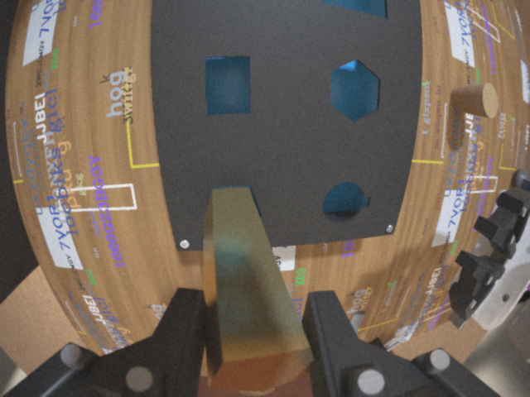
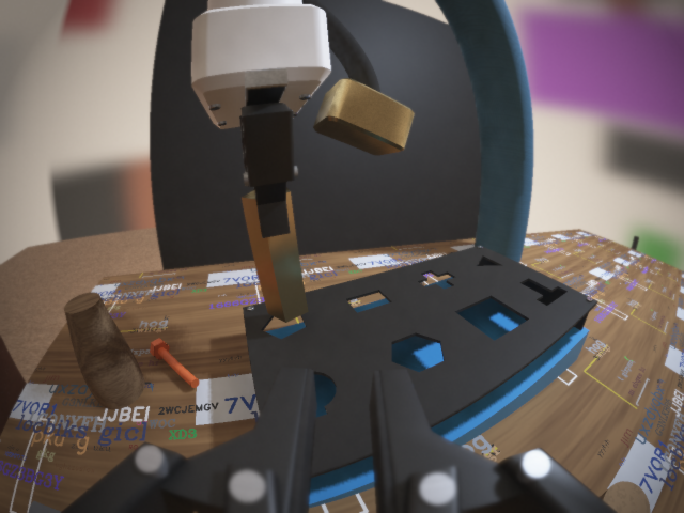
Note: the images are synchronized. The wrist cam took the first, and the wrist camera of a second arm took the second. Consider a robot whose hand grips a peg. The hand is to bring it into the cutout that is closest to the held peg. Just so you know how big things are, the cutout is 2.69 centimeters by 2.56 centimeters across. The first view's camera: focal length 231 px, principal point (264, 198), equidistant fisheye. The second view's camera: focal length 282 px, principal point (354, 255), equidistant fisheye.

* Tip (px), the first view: (231, 210)
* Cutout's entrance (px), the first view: (232, 209)
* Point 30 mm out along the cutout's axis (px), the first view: (232, 250)
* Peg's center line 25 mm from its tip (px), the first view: (237, 247)
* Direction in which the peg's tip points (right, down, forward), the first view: [-0.21, -0.43, 0.88]
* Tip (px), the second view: (288, 308)
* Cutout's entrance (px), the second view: (284, 323)
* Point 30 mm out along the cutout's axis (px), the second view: (273, 278)
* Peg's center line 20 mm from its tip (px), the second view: (282, 279)
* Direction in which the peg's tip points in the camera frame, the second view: [0.04, 0.88, 0.48]
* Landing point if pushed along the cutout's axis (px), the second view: (291, 321)
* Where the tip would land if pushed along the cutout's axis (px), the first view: (231, 200)
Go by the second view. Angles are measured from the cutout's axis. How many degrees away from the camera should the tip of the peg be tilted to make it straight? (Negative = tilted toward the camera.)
-5.7°
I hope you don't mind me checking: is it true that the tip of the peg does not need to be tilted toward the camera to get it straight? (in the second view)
No
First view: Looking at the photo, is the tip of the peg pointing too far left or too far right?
It's pointing too far left.
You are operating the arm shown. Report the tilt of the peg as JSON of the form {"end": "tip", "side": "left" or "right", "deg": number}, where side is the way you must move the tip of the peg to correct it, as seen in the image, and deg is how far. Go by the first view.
{"end": "tip", "side": "right", "deg": 5.7}
